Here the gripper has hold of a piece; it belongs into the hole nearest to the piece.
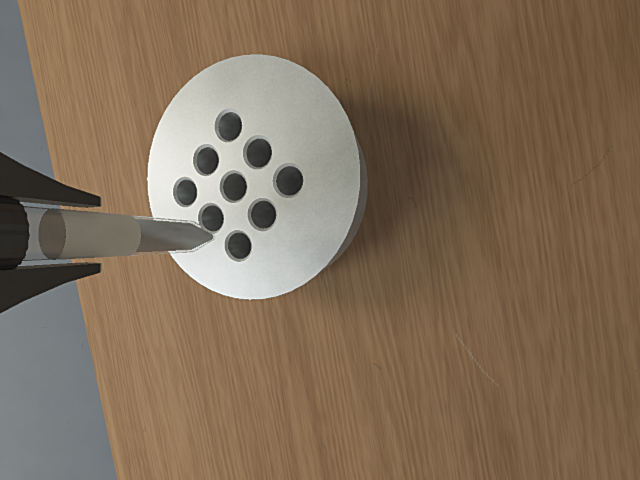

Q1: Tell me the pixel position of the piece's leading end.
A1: [212, 236]

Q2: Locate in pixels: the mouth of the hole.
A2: [238, 246]

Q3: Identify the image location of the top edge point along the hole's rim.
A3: [236, 232]

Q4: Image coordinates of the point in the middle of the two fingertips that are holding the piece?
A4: [94, 234]

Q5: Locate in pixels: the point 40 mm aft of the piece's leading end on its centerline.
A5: [70, 234]

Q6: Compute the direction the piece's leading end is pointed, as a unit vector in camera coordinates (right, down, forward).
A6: [0.37, 0.00, 0.93]

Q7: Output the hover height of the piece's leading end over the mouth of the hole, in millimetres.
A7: 17 mm

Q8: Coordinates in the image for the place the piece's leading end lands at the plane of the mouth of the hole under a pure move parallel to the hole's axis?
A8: [239, 234]

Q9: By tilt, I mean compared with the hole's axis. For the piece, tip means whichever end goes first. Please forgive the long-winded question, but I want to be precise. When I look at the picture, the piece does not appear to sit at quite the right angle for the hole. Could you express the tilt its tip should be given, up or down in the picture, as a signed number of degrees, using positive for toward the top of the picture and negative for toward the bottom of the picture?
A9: +5.1°

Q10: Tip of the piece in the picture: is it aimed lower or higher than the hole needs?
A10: lower

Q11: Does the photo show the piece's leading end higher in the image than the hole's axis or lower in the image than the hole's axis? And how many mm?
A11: Higher, 5 mm

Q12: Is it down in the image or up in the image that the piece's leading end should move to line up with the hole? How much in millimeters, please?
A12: Down, 5 mm

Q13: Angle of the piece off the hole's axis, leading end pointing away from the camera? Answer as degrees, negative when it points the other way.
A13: -5.3

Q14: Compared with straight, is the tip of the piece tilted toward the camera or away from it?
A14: The tip is tilted 5.3° toward the camera.
